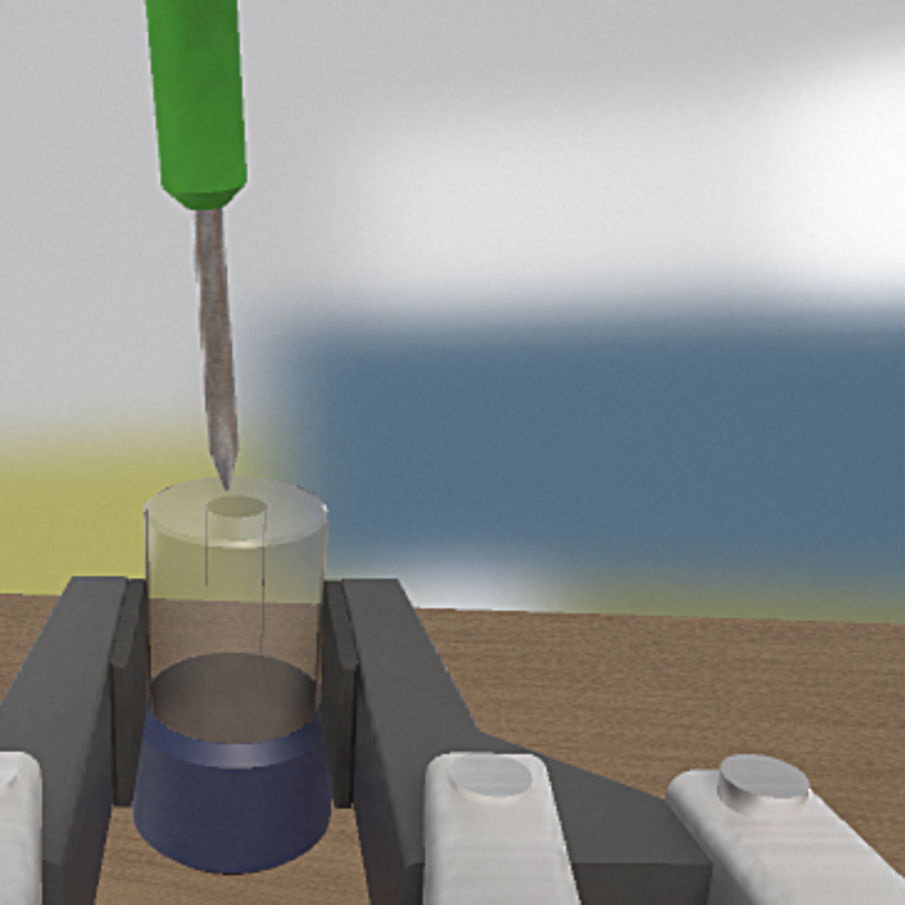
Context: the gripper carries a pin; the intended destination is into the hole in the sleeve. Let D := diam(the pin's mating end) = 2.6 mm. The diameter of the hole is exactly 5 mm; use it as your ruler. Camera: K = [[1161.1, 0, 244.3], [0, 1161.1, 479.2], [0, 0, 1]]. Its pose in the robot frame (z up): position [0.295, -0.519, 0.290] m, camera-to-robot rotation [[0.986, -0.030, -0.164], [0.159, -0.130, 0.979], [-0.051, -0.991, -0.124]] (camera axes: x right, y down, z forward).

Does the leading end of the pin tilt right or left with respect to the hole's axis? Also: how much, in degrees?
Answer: right, 4 degrees

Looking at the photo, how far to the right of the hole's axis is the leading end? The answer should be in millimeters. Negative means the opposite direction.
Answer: -0.8

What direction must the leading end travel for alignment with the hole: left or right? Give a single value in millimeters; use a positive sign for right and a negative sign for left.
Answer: 0.8

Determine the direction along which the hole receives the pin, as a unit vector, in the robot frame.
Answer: [-0.10, 0.22, -0.97]

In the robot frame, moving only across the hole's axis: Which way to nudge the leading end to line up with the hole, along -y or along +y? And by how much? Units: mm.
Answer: -y, 3.2 mm

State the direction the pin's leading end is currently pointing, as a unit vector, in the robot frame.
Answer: [-0.04, 0.32, -0.95]

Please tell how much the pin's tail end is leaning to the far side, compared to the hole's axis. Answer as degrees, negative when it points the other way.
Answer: -5

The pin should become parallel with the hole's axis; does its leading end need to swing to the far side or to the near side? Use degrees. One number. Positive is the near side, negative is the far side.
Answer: 5

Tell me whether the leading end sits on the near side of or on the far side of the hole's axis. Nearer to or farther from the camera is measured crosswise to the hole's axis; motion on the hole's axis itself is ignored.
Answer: far side
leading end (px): [226, 489]
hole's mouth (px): [236, 506]
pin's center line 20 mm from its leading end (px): [210, 266]
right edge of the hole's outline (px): [265, 506]
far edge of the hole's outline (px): [236, 495]
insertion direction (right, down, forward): [-0.02, 0.94, 0.35]
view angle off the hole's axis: 68 degrees
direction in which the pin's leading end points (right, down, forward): [0.06, 0.90, 0.43]

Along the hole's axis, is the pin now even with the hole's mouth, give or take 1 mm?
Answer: yes
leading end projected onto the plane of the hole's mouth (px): [226, 491]
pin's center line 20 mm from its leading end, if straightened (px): [229, 260]
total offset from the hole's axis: 3.6 mm
